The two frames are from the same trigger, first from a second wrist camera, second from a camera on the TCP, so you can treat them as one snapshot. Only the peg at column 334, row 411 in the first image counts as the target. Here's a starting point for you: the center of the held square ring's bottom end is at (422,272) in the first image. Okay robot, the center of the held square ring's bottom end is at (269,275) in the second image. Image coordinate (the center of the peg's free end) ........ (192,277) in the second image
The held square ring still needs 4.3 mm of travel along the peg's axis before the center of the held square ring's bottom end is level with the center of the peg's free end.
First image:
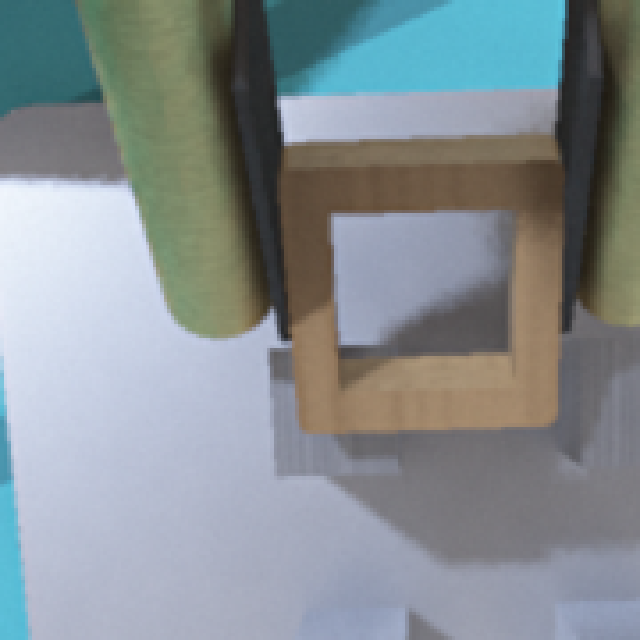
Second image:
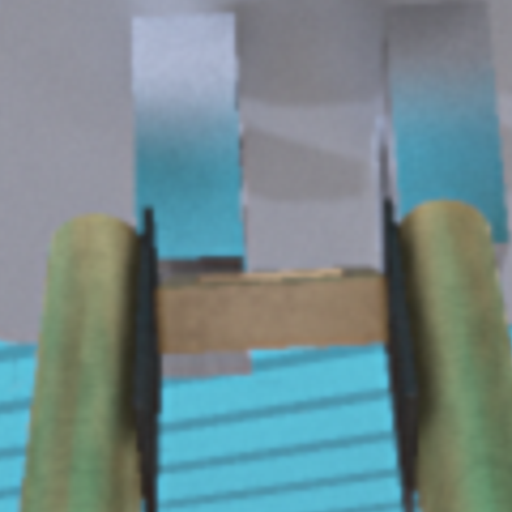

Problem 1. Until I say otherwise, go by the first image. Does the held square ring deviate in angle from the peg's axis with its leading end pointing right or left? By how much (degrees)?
Left, 1.3°
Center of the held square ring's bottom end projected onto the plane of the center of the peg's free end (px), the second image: (267,232)
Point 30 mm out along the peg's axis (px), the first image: (311,430)
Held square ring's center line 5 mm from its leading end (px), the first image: (424,299)
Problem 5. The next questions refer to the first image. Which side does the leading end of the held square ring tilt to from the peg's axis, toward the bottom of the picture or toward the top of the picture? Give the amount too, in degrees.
Up, 24.2°
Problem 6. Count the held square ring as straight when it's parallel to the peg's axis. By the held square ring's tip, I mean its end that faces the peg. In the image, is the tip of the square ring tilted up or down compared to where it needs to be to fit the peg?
up
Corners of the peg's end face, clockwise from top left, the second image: (136,259), (243,255), (246,293), (144,298)
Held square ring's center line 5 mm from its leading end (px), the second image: (272,329)
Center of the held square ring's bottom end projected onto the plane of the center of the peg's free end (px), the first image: (422,275)
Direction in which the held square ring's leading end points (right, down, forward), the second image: [-0.05, -1.00, -0.05]
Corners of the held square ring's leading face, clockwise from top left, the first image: (280,140), (558,131), (550,391), (301,399)
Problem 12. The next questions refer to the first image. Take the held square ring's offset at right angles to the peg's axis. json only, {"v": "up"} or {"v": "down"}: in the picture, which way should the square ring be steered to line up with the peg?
{"v": "down"}
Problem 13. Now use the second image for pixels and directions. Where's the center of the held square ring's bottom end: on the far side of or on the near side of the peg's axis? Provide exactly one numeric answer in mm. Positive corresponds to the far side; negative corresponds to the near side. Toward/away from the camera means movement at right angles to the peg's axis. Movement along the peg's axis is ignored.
-10.4
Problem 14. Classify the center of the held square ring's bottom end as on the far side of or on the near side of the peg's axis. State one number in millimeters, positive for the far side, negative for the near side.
-10.4
